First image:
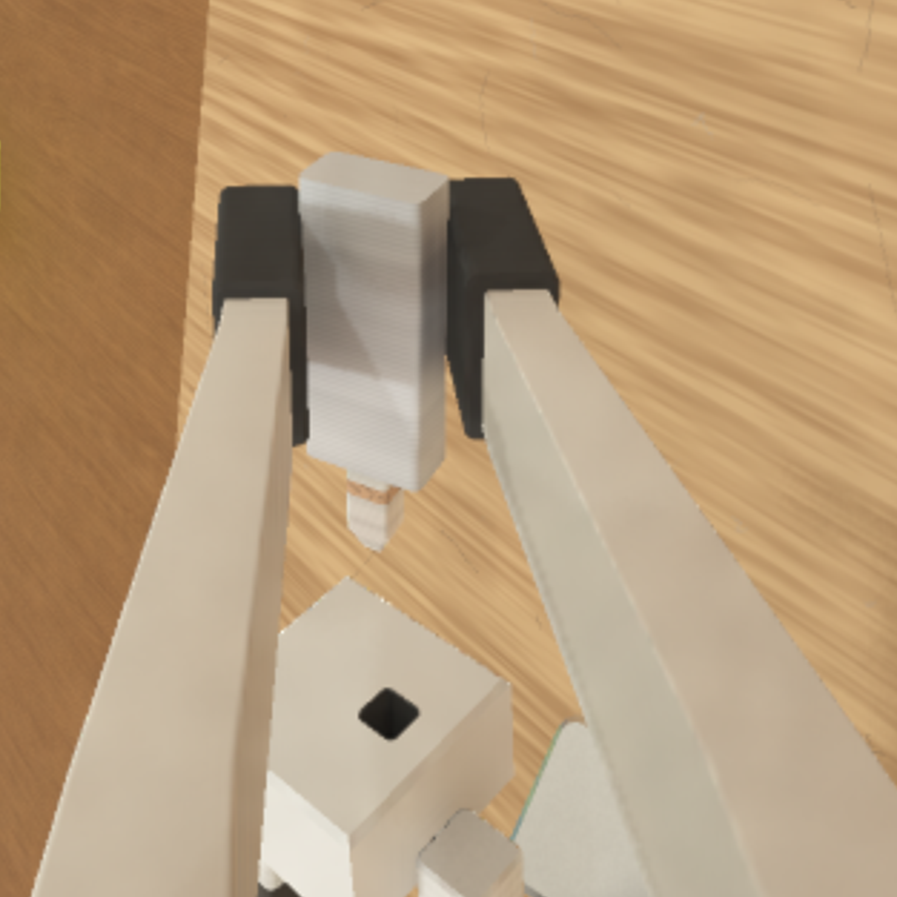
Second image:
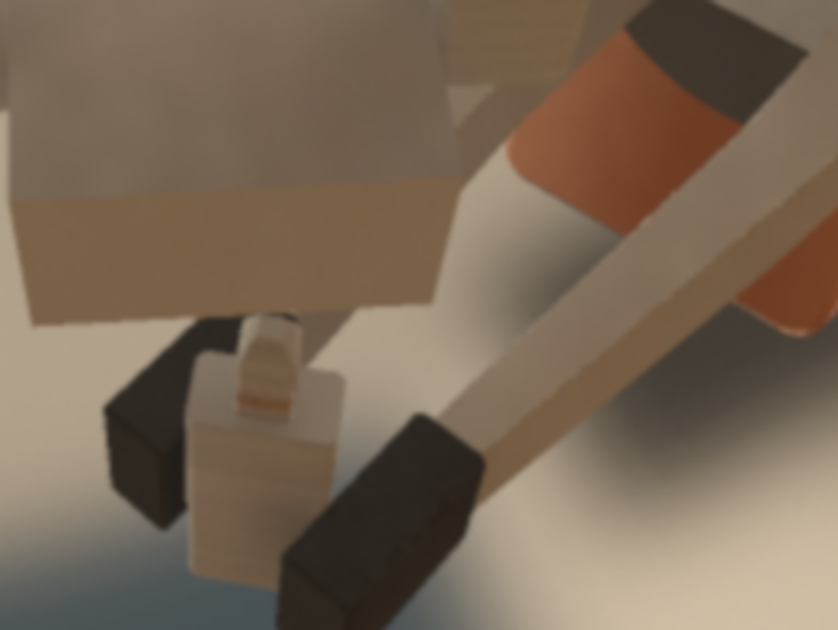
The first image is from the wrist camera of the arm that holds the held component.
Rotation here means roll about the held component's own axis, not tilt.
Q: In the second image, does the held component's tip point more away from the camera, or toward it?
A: toward
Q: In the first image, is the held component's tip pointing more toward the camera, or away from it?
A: away
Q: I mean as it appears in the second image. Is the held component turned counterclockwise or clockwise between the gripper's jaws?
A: counterclockwise
